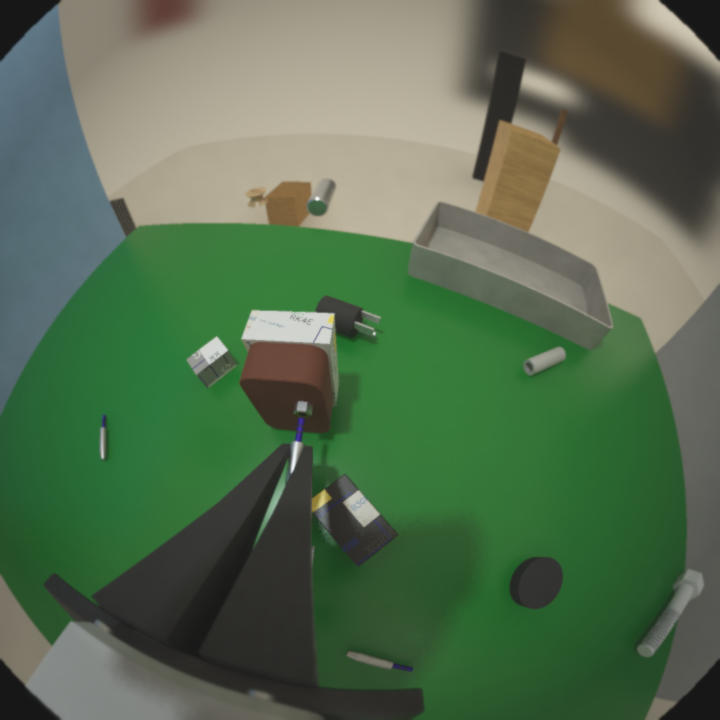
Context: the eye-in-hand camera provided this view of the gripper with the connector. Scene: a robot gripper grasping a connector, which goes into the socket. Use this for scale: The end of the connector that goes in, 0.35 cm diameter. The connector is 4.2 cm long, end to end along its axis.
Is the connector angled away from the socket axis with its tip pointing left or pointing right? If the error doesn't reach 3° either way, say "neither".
neither

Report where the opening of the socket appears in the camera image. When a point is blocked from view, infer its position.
[302, 414]

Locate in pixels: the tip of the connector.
[301, 418]

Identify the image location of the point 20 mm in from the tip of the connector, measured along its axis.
[296, 455]

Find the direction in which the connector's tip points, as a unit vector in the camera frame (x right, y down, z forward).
[0.06, -0.83, 0.55]

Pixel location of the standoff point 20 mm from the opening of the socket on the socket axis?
[297, 450]

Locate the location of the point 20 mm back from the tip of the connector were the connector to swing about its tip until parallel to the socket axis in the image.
[296, 455]

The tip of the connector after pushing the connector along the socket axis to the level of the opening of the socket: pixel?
[302, 414]
